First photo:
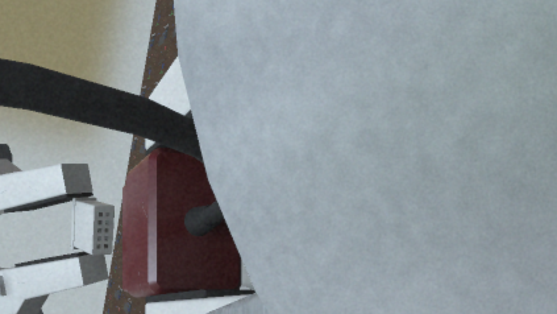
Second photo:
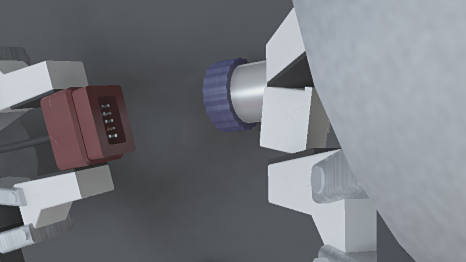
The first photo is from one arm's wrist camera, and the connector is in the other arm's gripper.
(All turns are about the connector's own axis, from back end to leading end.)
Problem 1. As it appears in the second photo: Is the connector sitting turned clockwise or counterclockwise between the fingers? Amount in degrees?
Counterclockwise, 8 degrees

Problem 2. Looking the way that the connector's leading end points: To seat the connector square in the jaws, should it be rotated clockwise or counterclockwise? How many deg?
Clockwise, 8 degrees

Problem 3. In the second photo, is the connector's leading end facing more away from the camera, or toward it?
Away

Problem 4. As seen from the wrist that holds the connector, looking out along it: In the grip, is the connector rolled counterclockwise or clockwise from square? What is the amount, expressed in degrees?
Counterclockwise, 8 degrees
